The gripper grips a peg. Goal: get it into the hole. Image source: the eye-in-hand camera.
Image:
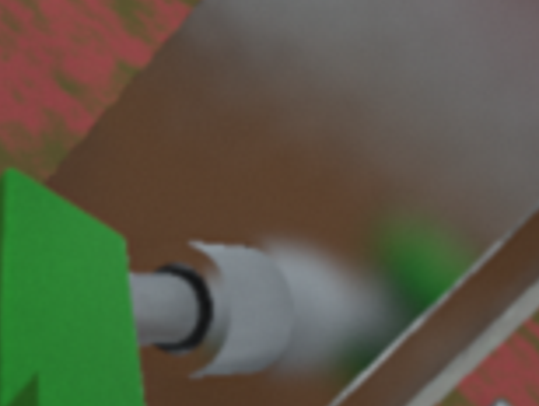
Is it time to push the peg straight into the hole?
Yes. It's lined up and straight, so push it straight in.
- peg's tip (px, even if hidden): (174, 309)
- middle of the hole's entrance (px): (175, 308)
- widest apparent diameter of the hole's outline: 84 px
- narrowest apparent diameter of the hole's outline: 68 px
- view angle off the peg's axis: 34 degrees
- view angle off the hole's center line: 34 degrees
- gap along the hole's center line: 0 mm
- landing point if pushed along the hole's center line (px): (175, 309)
